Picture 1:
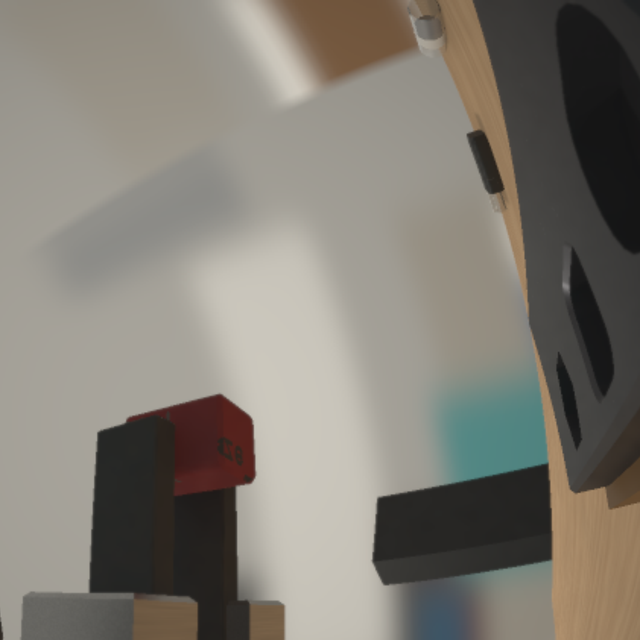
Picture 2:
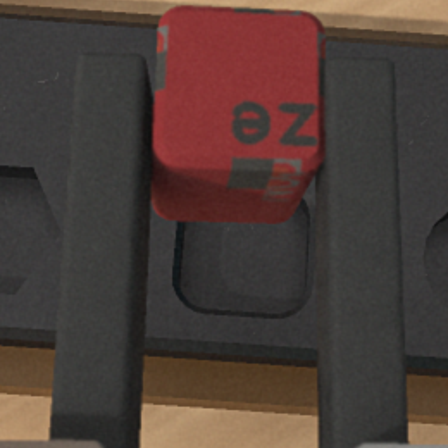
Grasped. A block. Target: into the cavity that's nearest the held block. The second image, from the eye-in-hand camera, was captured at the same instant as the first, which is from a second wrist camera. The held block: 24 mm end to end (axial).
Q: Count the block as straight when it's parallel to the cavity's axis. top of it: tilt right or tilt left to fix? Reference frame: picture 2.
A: left
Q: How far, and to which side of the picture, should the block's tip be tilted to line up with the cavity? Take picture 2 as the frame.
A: 4° to the right
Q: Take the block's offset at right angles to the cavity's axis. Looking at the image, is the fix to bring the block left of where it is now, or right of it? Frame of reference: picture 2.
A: The fix is to bring it right.
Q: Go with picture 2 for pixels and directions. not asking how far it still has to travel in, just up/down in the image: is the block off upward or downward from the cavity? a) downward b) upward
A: a
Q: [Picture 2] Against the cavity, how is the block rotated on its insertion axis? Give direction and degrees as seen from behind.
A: Anticlockwise 3°
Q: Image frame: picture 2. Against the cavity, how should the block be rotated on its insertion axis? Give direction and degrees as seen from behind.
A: Clockwise 3°
